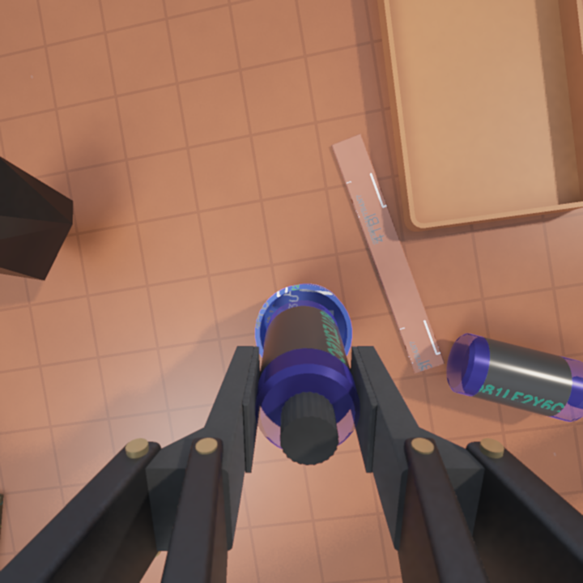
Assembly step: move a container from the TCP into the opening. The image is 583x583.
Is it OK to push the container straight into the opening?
No. Tilt the container's rear end 4 degrees to the left and 16 degrees toward the top of the picture, pivoting on its leading end. Then slide it straight in.
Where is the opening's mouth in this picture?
x=303, y=333
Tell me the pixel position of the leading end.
x=302, y=332
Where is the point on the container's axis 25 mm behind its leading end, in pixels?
x=303, y=357
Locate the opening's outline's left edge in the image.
x=259, y=332
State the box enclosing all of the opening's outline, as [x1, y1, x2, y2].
[259, 289, 347, 377]
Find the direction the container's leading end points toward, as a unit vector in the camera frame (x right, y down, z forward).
[0.00, -0.30, 0.95]
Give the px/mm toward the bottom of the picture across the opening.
2.1
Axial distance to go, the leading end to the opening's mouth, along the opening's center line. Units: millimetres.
Hard to tell when looking along the axis: about 0 to 18 mm. A side view would settle it.
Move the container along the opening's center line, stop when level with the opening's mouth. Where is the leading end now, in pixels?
x=302, y=331
